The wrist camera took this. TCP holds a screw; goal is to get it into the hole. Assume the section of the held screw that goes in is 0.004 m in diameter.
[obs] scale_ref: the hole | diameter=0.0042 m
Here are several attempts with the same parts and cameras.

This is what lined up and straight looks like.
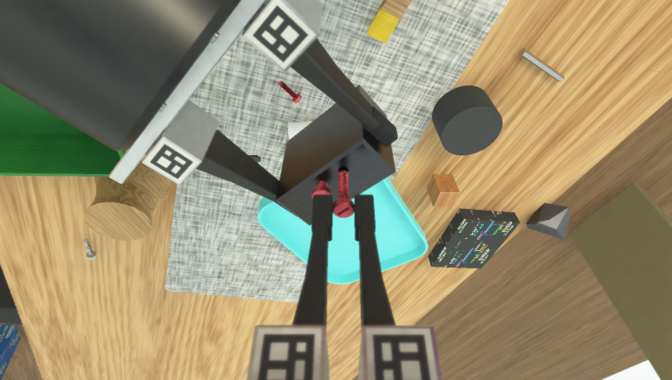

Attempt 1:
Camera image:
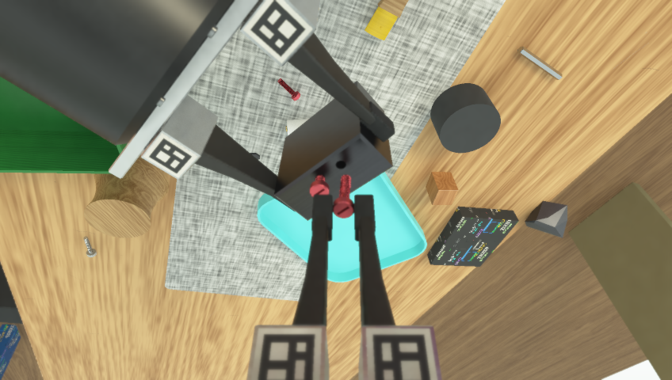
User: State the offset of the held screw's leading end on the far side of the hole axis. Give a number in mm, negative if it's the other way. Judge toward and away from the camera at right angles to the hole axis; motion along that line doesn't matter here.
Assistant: +2.6
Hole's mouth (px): [340, 164]
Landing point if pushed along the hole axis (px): [345, 170]

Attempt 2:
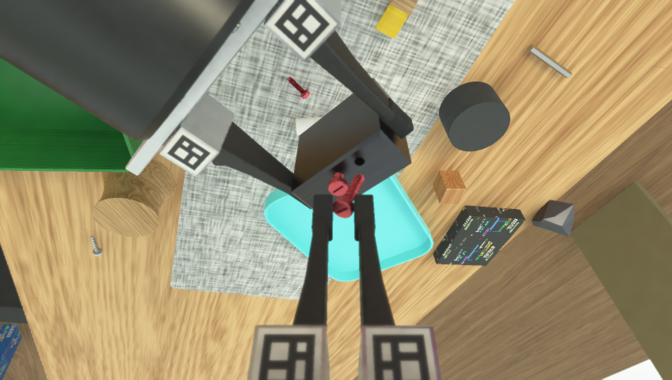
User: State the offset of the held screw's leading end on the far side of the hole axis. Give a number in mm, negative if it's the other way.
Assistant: +3.0
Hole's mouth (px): [359, 161]
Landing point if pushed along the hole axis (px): [359, 167]

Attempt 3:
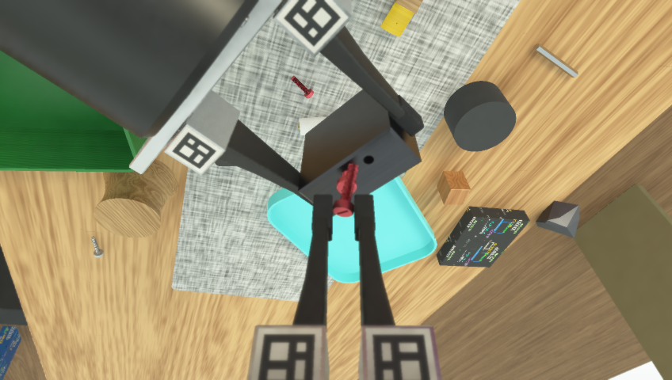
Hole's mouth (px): [368, 159]
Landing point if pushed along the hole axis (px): [353, 160]
